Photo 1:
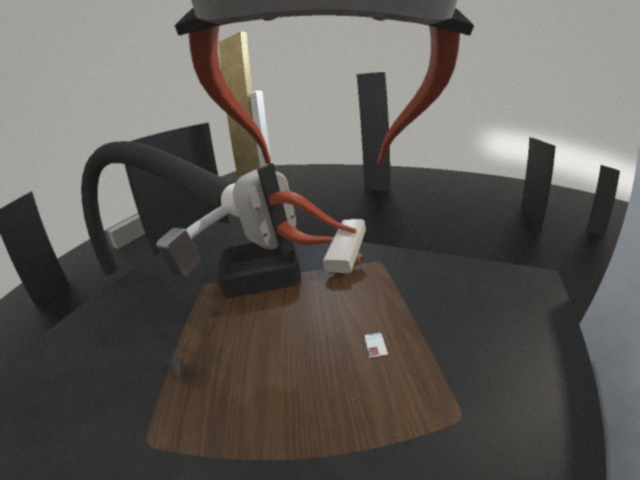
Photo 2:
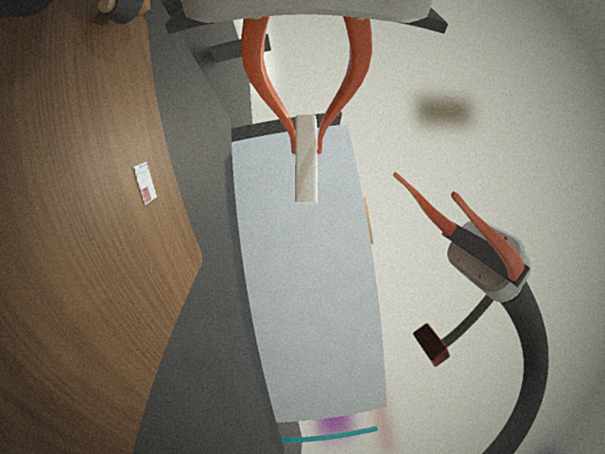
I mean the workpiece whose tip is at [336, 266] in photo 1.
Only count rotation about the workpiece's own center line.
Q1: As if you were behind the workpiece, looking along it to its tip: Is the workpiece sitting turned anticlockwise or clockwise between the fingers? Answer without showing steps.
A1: clockwise

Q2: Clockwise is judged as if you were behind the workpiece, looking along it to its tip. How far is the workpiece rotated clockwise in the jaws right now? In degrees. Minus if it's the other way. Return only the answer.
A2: +5

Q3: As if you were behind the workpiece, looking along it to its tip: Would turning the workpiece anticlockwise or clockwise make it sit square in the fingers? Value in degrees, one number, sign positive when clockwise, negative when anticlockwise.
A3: -5
